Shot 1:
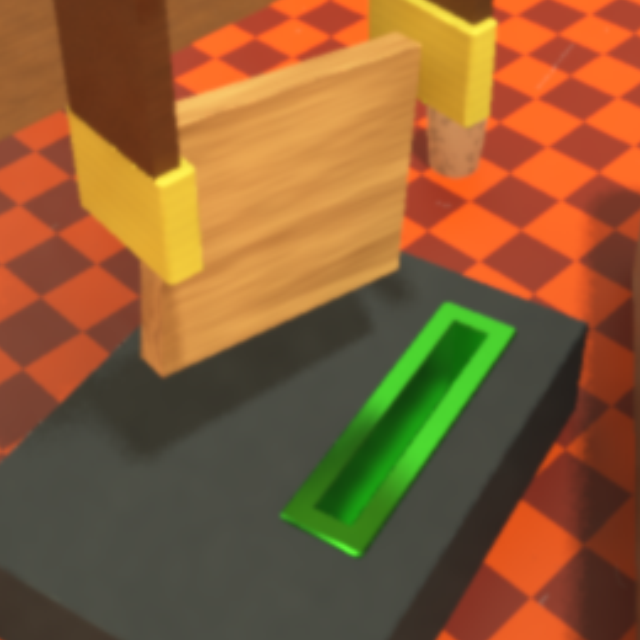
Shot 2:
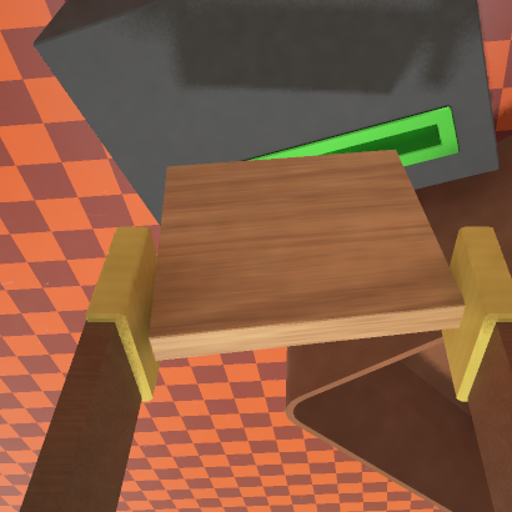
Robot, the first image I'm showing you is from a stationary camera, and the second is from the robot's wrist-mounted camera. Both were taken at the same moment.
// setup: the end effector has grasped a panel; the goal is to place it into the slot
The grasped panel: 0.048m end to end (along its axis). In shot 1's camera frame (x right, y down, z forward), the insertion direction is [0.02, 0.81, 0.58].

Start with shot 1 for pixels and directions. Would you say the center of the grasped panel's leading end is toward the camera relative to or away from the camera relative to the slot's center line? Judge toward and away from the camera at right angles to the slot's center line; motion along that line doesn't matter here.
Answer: away

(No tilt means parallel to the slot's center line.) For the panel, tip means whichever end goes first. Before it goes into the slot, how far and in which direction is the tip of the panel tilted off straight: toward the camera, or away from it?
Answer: 7° toward the camera

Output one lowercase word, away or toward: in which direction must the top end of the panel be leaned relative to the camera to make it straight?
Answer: toward

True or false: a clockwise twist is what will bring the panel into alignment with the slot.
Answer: False

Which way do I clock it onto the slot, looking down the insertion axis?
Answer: Counterclockwise

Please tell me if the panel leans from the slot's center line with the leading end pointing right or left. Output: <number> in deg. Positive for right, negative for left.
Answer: -4
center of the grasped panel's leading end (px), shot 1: (277, 311)
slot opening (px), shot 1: (407, 414)
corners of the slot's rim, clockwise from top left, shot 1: (454, 320), (487, 334), (350, 525), (314, 506)
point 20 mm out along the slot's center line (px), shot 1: (410, 339)
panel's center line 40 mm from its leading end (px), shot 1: (287, 118)
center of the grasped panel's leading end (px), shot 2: (283, 168)
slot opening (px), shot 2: (345, 159)
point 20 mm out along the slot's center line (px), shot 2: (350, 205)
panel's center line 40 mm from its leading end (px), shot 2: (305, 297)
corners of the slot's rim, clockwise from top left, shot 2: (253, 172), (437, 124), (441, 145), (262, 190)
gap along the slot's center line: 25.1 mm
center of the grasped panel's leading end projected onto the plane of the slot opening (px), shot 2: (286, 110)
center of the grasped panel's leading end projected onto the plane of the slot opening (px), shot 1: (280, 406)

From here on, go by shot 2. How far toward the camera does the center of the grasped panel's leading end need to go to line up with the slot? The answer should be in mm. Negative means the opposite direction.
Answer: -17.9

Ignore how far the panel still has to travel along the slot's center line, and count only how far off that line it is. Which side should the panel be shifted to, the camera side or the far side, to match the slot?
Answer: The far side, 17.9 mm.
